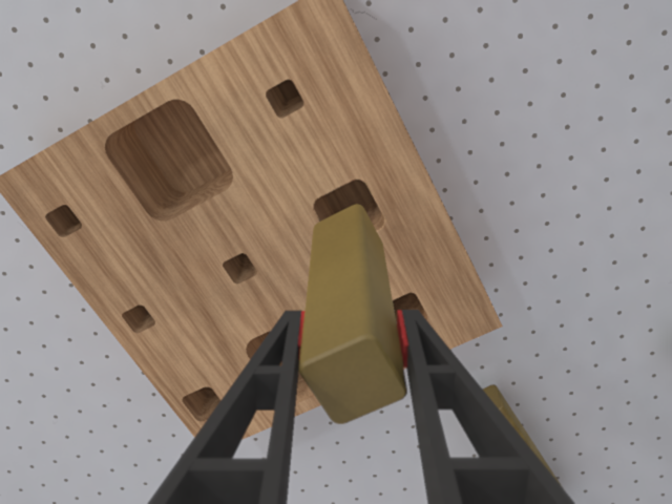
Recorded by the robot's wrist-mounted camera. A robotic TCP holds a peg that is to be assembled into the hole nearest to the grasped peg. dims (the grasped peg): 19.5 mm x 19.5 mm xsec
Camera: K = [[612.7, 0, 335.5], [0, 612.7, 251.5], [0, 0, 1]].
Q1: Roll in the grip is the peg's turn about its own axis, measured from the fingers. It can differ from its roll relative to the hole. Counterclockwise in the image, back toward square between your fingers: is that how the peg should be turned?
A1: No
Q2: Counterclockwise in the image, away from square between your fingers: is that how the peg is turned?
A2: Yes
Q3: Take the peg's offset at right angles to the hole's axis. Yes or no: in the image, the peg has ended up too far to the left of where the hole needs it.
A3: Yes
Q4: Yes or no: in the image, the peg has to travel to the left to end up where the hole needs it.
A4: No
